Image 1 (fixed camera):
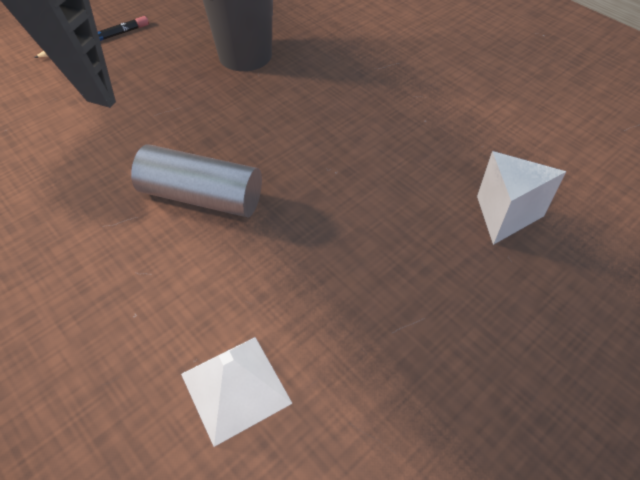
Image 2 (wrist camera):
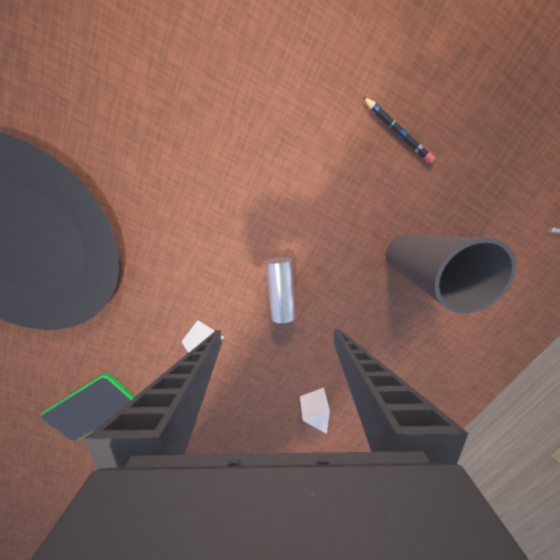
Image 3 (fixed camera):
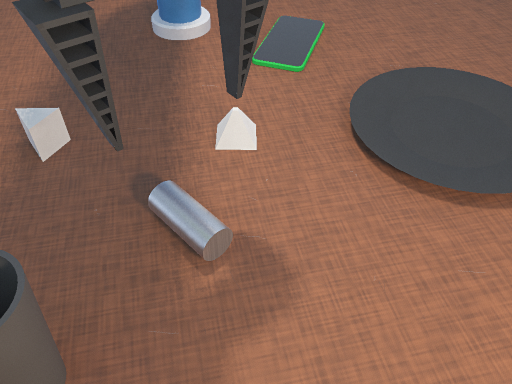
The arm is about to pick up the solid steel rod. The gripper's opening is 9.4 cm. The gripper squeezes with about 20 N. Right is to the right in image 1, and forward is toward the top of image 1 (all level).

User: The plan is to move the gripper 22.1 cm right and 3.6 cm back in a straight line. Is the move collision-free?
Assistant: Yes
